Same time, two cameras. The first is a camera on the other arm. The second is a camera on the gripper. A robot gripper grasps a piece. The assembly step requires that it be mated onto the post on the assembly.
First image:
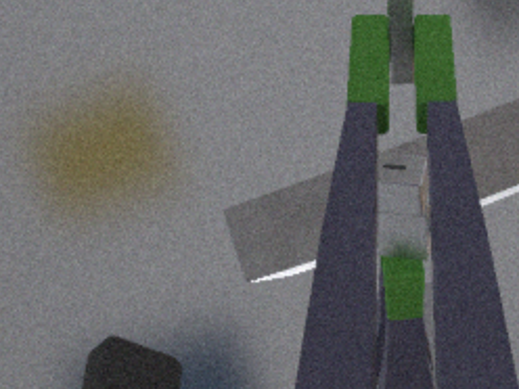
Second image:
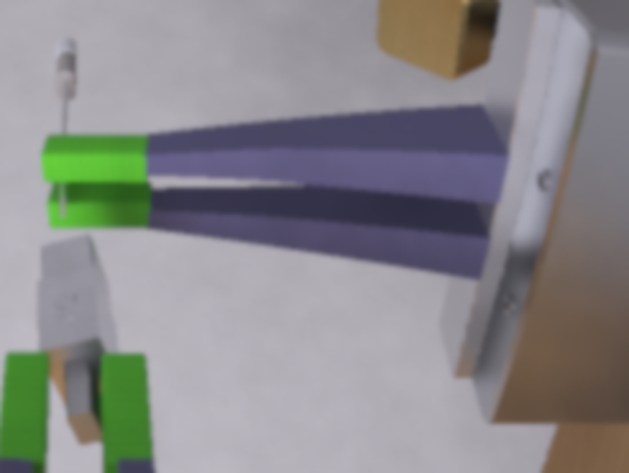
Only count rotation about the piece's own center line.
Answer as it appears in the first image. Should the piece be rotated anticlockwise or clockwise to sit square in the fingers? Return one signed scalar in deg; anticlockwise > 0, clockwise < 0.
17
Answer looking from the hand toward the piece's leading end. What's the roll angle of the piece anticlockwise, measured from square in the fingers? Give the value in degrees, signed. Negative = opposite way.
17
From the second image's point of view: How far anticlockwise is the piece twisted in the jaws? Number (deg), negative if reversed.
17
